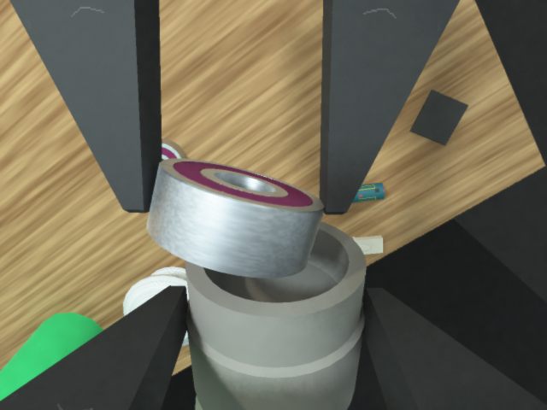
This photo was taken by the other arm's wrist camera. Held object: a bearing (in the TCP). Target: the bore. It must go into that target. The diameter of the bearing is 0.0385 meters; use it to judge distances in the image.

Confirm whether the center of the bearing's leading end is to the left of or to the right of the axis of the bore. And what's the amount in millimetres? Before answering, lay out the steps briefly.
Leading end at (230, 238), bore at (275, 254)
Gap along the axis ≈ 10.1 mm
Pushed straight in, it lands at (232, 273)
Its miss has a component of 43.9 px to the left
Scale that way ≈ 3.82 px/mm
Offset = 43.9 / 3.82 = 11.5 mm
Answer: Left, 11.5 mm
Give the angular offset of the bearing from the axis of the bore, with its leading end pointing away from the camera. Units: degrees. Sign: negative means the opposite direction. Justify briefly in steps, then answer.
If it were straight, the bearing would be seen about 59° from end-on
It's seen about 70° from end-on
Its back end leans 70 - 59 = 11° further from the camera, so its leading end points nearer to the camera
Answer: -11
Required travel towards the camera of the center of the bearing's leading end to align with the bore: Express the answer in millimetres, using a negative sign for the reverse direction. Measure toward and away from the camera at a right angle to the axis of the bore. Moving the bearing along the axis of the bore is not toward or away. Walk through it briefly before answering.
Leading end at (230, 238), bore at (275, 254)
Gap along the axis ≈ 10.1 mm
Pushed straight in, it lands at (232, 273)
Its miss has a component of 17.6 px nearer to the camera
Scale that way ≈ 2.2 px/mm
Offset = 17.6 / 2.2 = 8.0 mm
Answer: -8.0
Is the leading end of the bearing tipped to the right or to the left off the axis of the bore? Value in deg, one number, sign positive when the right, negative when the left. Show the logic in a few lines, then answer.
Leading end at (230, 238)
10 mm back along its center line: (240, 199)
If it were straight, that would be at (228, 200)
The difference has a component of 12.0 px to the right
At about 4.37 px/mm, that's 12.0 / 4.37 = 2.7 mm
Its back end leans asin(2.7 / 10) = 16° that way, so its leading end points to the left
Answer: -16
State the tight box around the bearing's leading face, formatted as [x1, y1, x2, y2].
[146, 209, 307, 277]
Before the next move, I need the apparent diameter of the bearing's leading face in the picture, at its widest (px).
165 px
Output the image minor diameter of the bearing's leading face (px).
57 px
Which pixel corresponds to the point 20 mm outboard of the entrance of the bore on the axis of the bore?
(276, 186)
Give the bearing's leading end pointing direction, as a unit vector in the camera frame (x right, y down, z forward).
[-0.27, 0.94, 0.22]
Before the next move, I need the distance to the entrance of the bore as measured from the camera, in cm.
9.9 cm
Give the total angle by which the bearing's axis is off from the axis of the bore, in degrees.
19°
